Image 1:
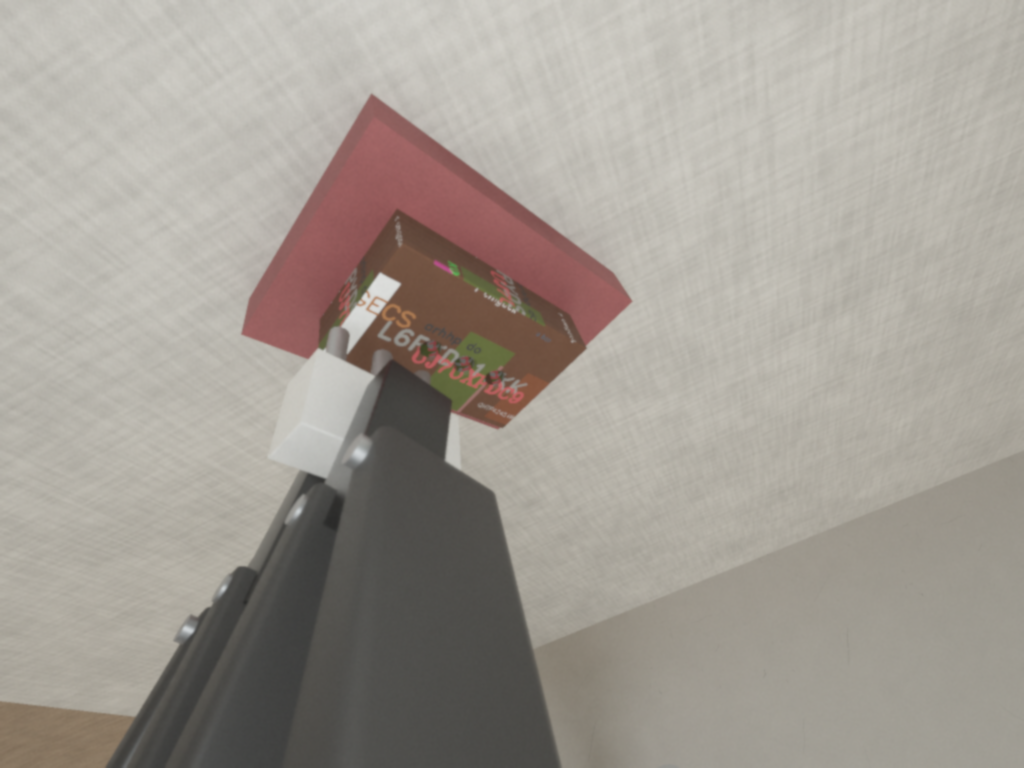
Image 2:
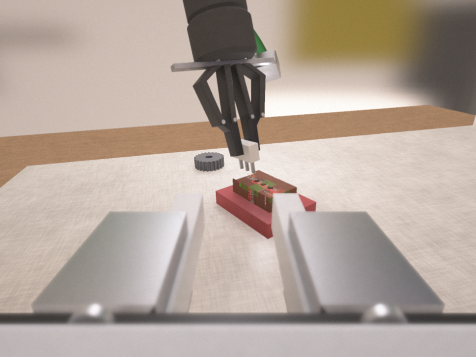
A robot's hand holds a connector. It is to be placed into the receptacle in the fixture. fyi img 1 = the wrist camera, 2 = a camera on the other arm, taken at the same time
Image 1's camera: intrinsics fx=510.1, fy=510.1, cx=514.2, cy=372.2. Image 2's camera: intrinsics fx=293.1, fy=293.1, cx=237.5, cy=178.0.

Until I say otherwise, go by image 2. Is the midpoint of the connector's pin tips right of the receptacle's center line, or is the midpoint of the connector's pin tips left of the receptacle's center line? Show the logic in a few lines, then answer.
Leading end at [247, 170], receptacle at [263, 184]
Gap along the axis ≈ 9.1 mm
Pushed straight in, it lands at [247, 177]
Its miss has a component of 15.5 px left
Scale that way ≈ 0.85 px/mm
Offset = 15.5 / 0.85 = 18.2 mm
=> Left
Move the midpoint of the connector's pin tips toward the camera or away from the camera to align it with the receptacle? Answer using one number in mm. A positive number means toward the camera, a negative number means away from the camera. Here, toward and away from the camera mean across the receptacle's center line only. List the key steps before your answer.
Image 2: leading end at [247, 170], receptacle at [263, 184]
Image 1: leading end at [382, 356], receptacle at [464, 365]
Let g be the gap along the axis, d the offset away from image 2's camera, and s the offset to the right in image 2
s ≈ -18.3 mm
In image 2 it looks 16.4 mm out along the axis: 0.9 g + 0.43 d + 0.01 s = 16.4
In image 1 it looks -7.1 mm out along the axis: 0.69 g - 0.72 d - 0.05 s = -7.1
Solving: g = 9.0 mm, d = 19.7 mm
=> 19.7
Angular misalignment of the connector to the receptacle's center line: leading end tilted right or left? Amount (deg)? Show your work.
Leading end at [247, 170]
30 mm back along its center line: [244, 146]
If it were straight, that would be at [247, 146]
The difference has a component of 2.9 px left
At about 0.86 px/mm, that's 2.9 / 0.86 = 3.4 mm
Its back end leans asin(3.4 / 30) = 7° that way, so its leading end points right
=> Right, 7 degrees
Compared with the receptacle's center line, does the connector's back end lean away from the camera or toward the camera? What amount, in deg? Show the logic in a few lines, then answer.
If it were straight, the connector would be seen about 67° from end-on
It's seen about 69° from end-on
Its back end leans 69 - 67 = 2° away from the camera, so its leading end points toward the camera
=> Away, 2 degrees
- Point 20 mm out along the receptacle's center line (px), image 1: [476, 416]
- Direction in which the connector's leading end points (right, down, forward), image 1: [-0.12, -0.70, 0.71]
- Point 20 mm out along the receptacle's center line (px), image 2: [263, 168]
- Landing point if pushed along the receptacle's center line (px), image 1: [380, 333]
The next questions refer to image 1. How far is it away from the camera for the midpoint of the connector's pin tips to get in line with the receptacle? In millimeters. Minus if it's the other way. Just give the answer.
16.5
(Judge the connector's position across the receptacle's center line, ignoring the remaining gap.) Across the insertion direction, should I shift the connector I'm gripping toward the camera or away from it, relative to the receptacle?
I should shift it away from the camera.
